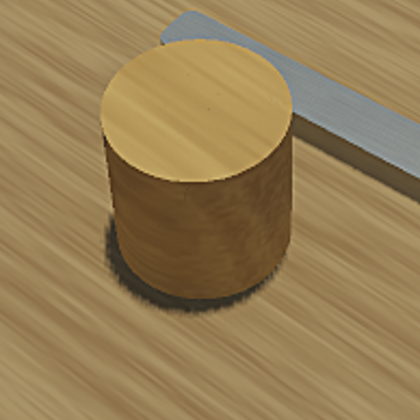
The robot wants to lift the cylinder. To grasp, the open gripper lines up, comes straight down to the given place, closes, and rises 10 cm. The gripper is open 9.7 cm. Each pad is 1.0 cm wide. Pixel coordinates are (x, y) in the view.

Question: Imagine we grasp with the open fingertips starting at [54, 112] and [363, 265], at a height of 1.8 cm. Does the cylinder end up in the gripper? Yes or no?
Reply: Yes
